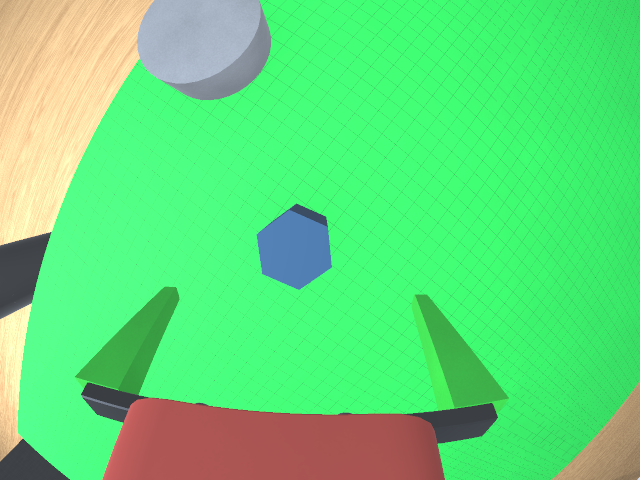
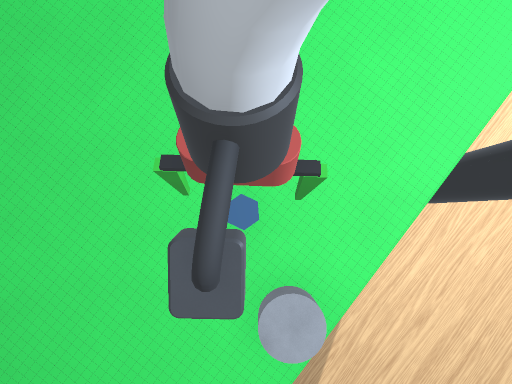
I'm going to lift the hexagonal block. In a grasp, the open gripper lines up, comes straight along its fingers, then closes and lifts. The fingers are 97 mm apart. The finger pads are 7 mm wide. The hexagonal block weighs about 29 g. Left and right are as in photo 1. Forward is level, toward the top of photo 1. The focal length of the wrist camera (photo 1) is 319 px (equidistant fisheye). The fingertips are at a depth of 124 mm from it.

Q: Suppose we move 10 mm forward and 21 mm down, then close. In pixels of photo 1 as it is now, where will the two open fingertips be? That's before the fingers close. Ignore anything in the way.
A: (193, 258) and (401, 263)

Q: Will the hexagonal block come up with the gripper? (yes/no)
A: yes
